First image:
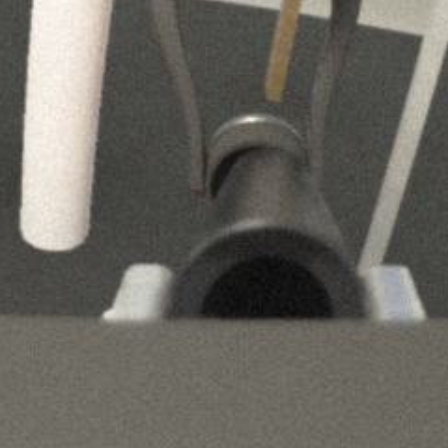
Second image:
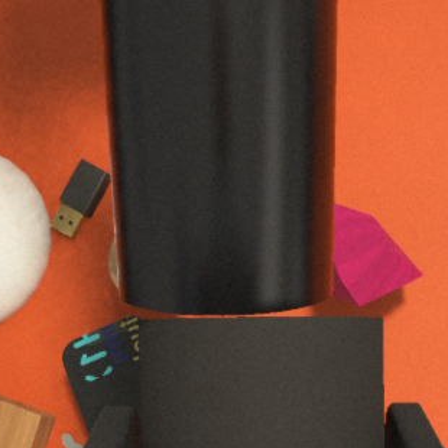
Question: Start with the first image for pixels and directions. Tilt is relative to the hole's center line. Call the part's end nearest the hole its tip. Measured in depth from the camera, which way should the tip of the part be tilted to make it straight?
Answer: Toward the camera
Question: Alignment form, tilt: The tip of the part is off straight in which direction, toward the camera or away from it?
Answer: The tip is off straight by 15.2° away from the camera.
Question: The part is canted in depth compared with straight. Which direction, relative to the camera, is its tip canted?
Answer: Away from the camera
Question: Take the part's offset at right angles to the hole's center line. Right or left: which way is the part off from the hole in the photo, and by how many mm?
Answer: Right, 4 mm
